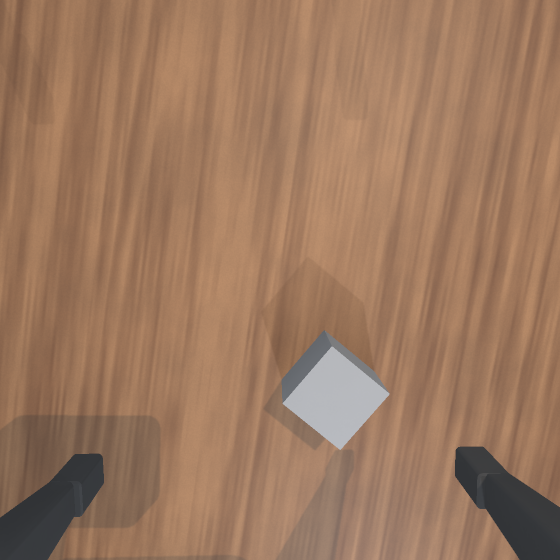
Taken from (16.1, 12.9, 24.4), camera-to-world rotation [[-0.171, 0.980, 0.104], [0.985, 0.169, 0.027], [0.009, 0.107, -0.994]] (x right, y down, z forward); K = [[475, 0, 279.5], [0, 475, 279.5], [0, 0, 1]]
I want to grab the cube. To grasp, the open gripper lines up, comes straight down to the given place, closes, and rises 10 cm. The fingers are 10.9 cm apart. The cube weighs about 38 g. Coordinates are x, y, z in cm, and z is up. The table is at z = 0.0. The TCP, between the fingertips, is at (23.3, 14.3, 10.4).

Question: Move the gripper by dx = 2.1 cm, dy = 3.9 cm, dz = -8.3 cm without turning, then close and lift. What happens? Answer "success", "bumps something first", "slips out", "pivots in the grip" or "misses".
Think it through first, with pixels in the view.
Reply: Open fingertips: (238, 437) and (459, 432)
Their height above the table: 2.0 cm
Way in: clear.
The fingers overlap it by 1.5 cm from their tips.
They meet a corner or a slope.
That's too steep for friction to hold.
Answer: slips out

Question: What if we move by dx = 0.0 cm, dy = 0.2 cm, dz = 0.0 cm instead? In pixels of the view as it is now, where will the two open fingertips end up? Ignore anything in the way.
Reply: (109, 469) and (460, 463)

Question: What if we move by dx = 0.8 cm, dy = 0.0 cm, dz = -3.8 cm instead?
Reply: (136, 439) and (413, 434)
